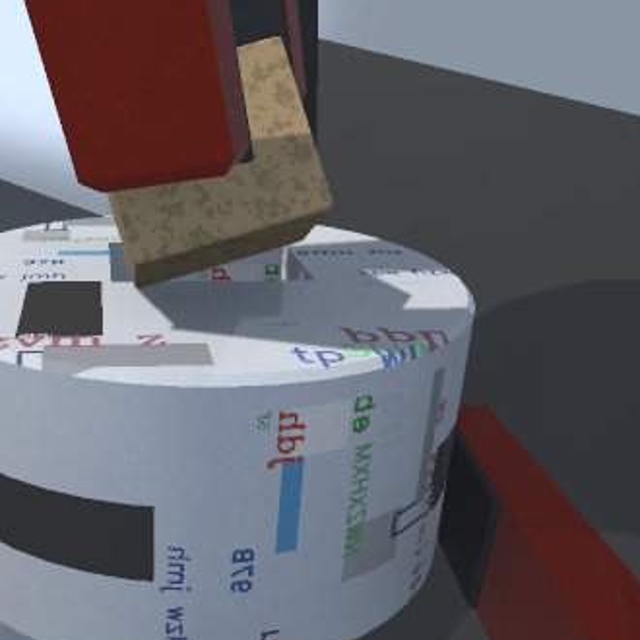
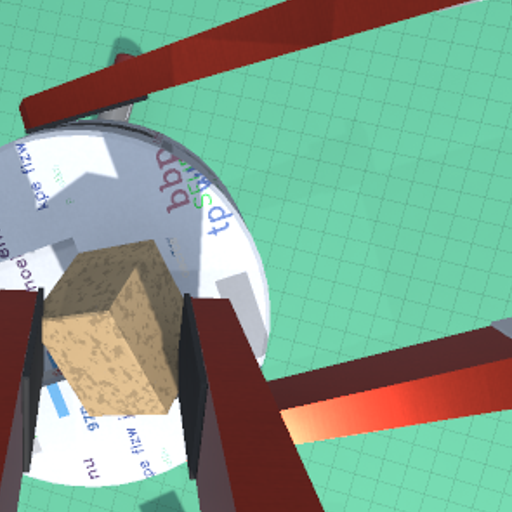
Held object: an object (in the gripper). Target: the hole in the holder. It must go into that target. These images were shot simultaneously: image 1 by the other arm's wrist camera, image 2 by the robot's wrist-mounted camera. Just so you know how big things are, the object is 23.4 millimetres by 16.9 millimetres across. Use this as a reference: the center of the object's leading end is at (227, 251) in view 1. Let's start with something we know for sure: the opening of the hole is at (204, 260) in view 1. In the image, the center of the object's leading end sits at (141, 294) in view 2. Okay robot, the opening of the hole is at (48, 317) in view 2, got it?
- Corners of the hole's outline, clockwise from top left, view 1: (108, 242), (283, 241), (315, 280), (111, 282)
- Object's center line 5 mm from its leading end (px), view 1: (215, 213)
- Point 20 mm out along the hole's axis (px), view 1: (209, 119)
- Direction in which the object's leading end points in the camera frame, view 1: [0.29, 0.96, -0.05]
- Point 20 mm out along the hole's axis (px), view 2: (30, 351)
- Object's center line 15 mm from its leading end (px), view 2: (110, 346)
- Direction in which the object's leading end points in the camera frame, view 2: [0.41, -0.60, 0.68]
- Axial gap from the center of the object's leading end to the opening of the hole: 0.67 cm
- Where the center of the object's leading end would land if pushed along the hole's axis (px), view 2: (142, 284)
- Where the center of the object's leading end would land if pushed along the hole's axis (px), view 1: (225, 304)
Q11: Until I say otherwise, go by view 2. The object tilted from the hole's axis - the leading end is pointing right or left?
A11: Right
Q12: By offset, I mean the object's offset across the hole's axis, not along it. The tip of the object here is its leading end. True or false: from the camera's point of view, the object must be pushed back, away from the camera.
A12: True
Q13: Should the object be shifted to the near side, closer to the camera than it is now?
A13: No
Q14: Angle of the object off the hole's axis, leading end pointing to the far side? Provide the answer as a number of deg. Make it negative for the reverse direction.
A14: -30
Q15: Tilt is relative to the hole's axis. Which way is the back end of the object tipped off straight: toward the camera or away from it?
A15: The back end is tipped away from the camera.
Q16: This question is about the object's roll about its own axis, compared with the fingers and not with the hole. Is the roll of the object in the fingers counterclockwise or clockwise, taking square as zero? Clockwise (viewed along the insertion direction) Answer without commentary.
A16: Counterclockwise
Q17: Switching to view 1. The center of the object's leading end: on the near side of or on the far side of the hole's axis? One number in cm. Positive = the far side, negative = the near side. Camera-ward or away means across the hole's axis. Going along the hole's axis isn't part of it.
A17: -2.04
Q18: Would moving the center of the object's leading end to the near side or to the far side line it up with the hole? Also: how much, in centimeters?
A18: 2.04 cm to the far side
